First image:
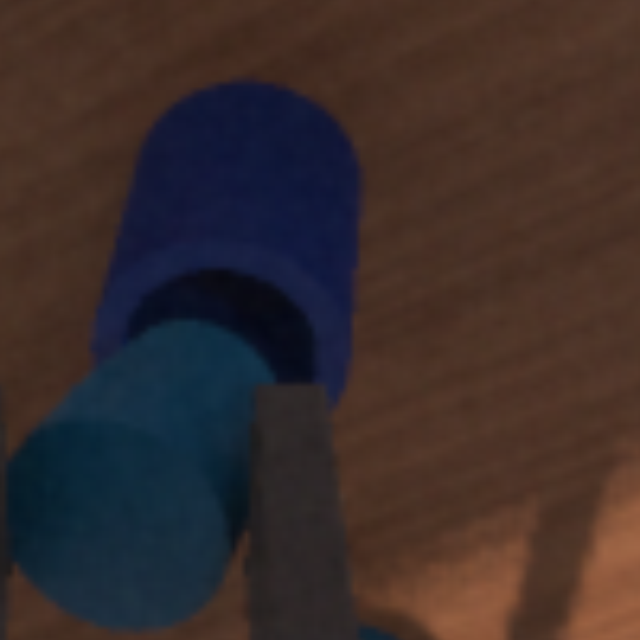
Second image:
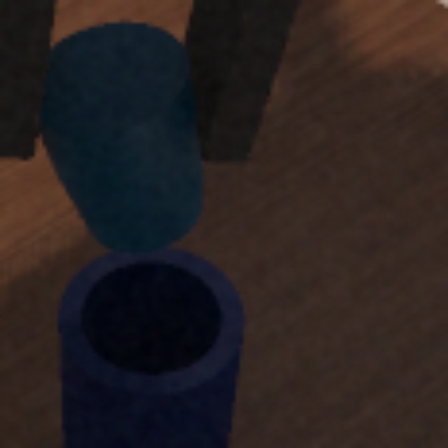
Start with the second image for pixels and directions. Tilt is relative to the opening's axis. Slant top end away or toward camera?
toward

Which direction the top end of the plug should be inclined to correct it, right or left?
It should be inclined to the right.

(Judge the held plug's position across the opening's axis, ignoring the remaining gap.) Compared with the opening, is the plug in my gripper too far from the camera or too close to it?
It's too far from the camera.

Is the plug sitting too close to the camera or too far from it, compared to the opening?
Too far

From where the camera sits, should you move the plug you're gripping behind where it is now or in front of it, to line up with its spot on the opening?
In front

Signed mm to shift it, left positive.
-1.5 mm

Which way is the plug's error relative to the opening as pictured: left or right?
Left

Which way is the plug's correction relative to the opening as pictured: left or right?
Right
